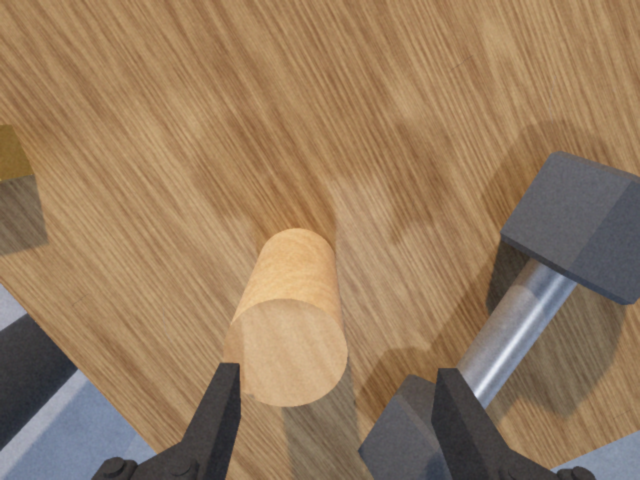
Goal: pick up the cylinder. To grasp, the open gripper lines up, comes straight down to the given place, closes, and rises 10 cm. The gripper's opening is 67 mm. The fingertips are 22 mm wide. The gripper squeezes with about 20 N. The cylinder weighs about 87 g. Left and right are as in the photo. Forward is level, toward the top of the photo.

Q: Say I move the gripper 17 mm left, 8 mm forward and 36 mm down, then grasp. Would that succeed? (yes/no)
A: yes
